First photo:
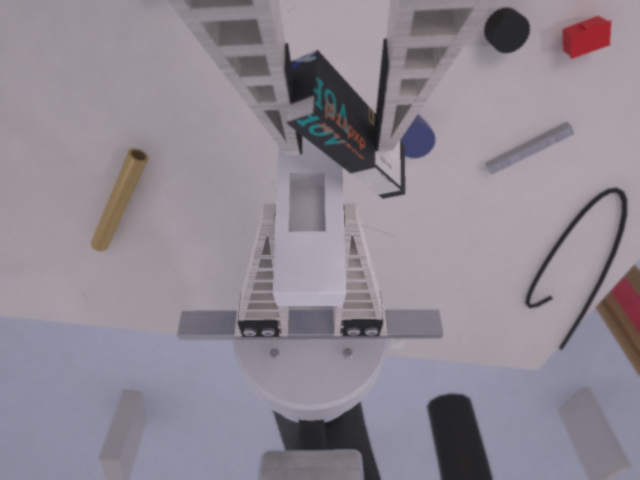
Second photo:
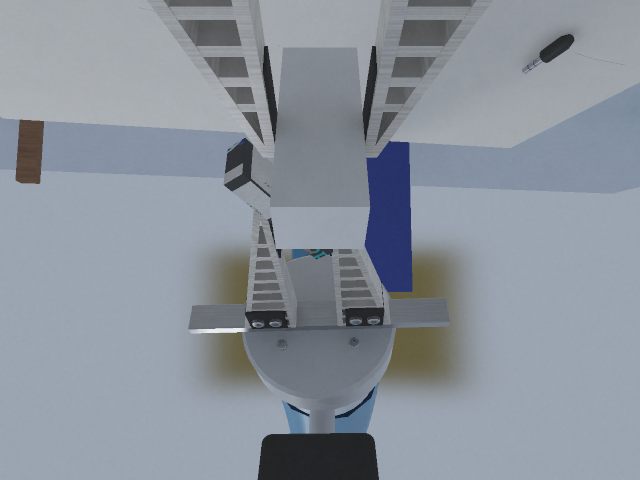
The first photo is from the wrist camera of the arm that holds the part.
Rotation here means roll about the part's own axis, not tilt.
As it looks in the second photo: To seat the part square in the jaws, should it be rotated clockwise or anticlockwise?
clockwise
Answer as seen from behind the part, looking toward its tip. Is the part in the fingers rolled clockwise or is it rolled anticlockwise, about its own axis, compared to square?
clockwise
